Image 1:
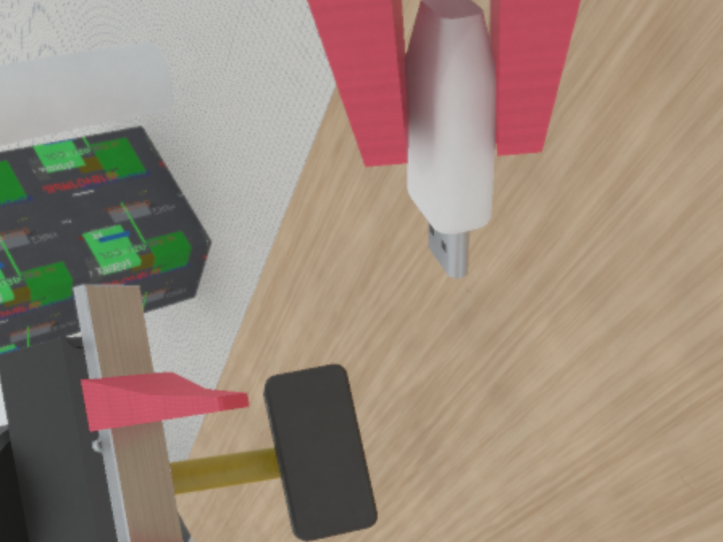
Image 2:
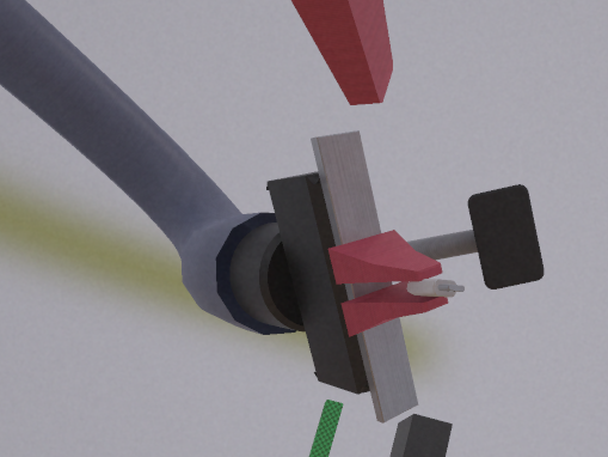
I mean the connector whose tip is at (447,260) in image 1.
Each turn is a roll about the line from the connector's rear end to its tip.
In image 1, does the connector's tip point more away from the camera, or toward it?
away
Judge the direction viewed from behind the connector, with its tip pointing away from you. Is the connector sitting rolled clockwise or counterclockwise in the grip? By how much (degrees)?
counterclockwise, 21.1°
